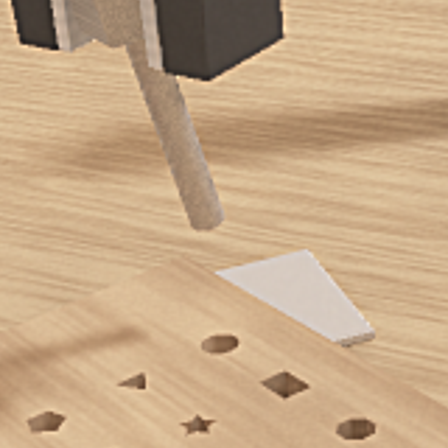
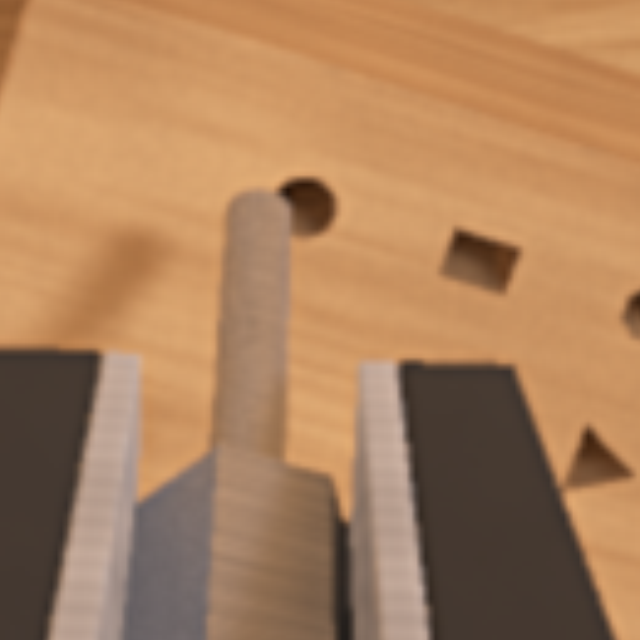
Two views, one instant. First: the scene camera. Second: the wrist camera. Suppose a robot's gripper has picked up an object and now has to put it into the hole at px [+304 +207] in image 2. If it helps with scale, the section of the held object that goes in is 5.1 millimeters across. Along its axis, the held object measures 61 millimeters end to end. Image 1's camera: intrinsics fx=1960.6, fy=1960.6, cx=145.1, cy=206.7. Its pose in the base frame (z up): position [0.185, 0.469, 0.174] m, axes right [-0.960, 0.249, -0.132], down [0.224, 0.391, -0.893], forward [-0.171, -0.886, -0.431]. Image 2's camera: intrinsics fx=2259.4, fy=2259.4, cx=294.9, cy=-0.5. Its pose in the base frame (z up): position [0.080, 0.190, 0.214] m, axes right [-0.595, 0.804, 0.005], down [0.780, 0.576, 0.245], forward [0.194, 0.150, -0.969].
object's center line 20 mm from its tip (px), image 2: (251, 379)
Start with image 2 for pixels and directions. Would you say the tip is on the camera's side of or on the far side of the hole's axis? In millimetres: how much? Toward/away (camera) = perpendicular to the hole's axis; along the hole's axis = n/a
5.2 mm to the camera's side
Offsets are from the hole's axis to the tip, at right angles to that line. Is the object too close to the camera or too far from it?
Too close
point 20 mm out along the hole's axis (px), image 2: (306, 295)
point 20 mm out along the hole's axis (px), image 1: (203, 220)
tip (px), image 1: (207, 219)
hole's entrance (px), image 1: (220, 344)
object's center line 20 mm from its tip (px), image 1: (167, 109)
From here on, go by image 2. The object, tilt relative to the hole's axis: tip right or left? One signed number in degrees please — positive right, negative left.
1
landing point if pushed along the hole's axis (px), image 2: (260, 148)
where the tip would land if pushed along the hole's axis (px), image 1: (221, 321)
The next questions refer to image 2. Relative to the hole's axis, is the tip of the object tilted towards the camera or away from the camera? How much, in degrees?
14° towards
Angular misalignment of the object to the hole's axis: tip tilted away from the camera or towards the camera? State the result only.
towards
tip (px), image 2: (258, 216)
